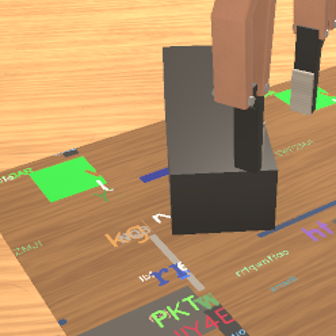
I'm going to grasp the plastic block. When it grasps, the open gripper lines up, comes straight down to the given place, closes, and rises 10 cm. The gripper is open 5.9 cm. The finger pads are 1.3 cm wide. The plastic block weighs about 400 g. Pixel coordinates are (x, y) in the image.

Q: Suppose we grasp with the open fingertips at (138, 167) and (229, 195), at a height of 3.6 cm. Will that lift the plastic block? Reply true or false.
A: false
